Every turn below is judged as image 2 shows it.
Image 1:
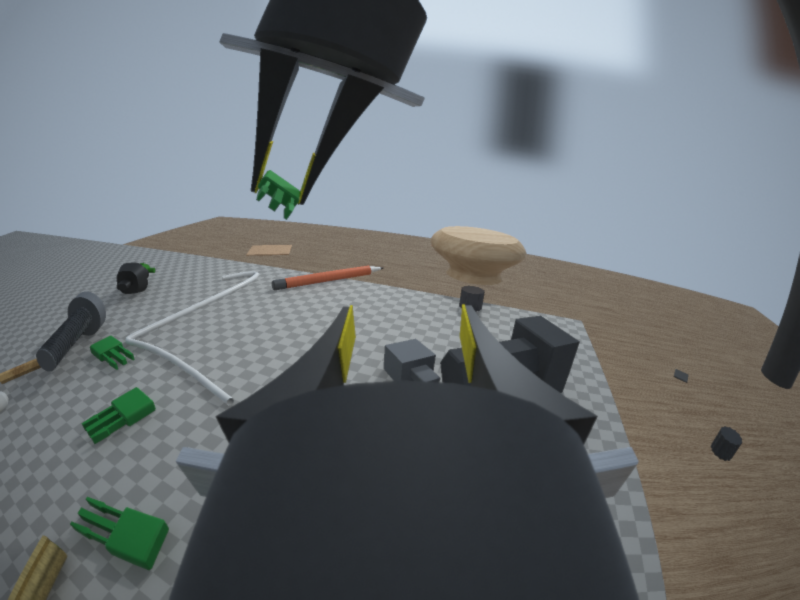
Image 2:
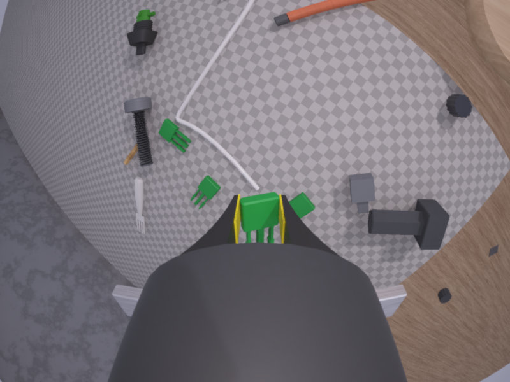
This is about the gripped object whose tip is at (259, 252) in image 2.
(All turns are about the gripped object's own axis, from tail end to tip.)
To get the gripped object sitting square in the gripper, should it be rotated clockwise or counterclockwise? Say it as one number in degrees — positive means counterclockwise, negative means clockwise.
-20
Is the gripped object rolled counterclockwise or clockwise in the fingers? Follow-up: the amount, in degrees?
counterclockwise, 20°
